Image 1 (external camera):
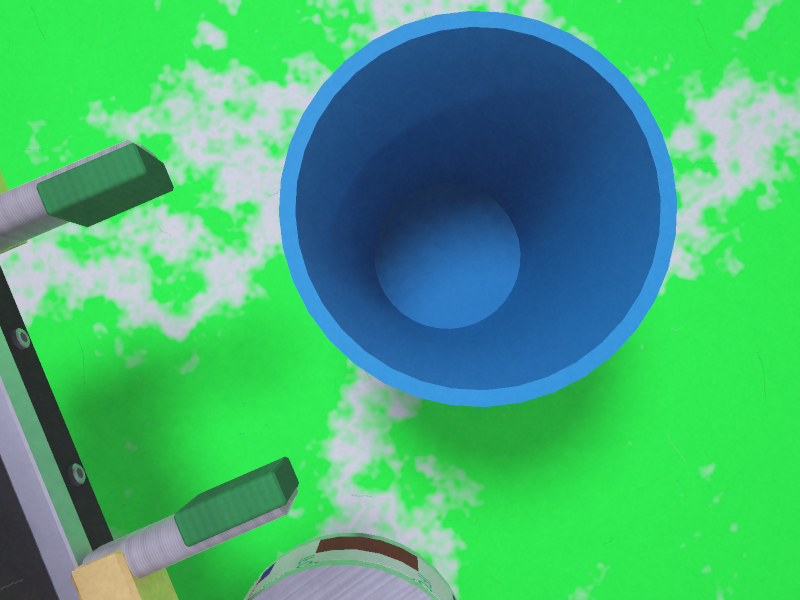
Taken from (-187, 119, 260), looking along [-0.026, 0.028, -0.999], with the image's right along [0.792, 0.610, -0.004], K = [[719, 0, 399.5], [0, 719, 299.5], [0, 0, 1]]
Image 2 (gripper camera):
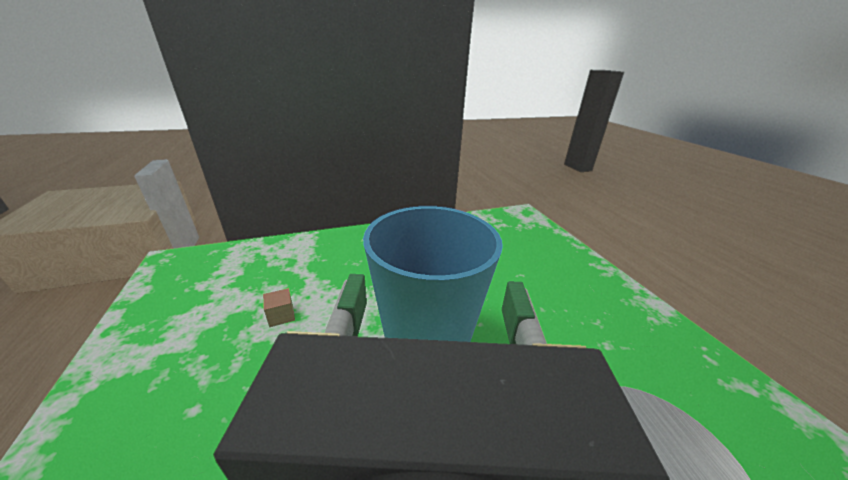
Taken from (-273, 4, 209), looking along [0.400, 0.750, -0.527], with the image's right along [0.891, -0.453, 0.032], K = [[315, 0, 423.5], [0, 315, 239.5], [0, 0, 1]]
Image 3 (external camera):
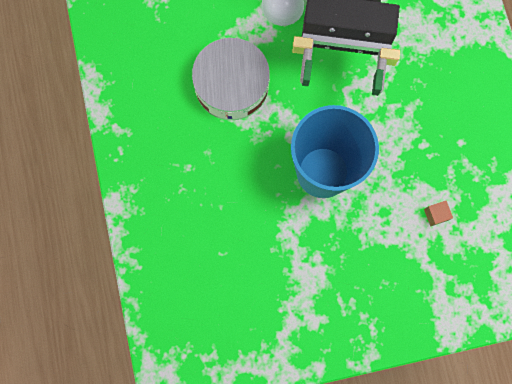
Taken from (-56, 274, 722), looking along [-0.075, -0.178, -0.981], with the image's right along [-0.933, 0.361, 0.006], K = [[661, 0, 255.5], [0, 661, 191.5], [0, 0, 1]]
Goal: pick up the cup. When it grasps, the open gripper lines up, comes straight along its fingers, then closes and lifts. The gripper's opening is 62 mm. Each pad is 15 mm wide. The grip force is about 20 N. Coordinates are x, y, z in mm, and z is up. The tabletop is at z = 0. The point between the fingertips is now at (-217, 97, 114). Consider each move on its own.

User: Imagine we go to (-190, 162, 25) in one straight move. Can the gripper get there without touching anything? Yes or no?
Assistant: No

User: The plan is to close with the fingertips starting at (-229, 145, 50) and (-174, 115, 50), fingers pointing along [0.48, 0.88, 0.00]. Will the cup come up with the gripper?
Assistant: No

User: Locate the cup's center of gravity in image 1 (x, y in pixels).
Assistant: (457, 239)
